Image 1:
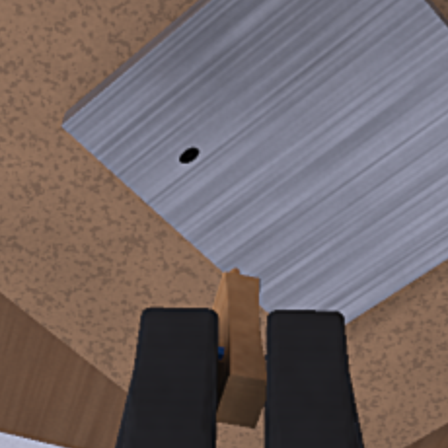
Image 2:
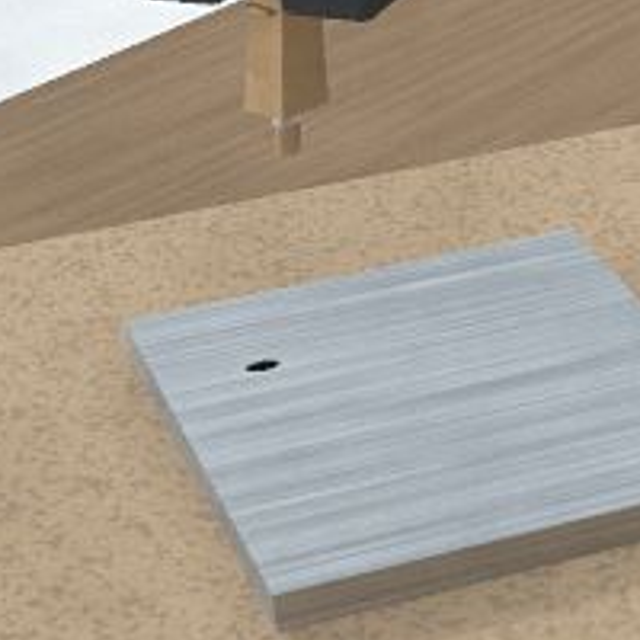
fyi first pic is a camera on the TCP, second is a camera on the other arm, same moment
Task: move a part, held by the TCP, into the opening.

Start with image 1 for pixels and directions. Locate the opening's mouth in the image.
[189, 155]

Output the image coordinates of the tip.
[233, 277]

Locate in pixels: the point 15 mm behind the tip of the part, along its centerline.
[237, 335]

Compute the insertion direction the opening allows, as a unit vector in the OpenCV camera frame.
[0.02, -0.58, 0.82]

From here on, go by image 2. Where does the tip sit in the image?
[287, 151]

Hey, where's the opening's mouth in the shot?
[262, 366]

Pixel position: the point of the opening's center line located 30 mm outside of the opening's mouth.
[233, 128]

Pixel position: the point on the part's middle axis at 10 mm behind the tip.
[286, 62]

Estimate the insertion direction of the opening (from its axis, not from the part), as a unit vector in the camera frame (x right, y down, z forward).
[0.03, 0.81, 0.58]

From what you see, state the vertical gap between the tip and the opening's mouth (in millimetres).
29.6 mm

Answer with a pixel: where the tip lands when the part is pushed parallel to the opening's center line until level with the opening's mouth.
[313, 390]

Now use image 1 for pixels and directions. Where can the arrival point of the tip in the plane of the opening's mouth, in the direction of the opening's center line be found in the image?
[237, 173]

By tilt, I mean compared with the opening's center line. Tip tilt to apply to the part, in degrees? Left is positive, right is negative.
-3°

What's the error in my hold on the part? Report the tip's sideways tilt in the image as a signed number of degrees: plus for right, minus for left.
-3°

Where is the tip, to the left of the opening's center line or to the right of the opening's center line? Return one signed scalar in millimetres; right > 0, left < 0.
8.6

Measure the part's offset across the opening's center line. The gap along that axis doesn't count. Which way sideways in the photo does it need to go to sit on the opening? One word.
left

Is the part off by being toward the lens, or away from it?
Away from the lens, 3.0 mm.

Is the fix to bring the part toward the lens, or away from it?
Toward the lens, 3.0 mm.

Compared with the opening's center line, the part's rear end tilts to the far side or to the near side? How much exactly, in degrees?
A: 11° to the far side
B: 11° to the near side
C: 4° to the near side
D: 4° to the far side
C

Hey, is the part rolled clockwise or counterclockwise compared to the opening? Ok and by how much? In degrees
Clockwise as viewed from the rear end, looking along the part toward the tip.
Counterclockwise, 33°

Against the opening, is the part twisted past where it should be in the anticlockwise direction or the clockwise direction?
anticlockwise

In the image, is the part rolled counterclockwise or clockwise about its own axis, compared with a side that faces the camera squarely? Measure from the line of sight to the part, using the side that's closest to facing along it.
Clockwise

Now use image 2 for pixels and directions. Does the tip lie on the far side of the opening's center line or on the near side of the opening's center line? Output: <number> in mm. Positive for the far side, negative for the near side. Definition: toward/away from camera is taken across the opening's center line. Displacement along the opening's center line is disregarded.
-7.1
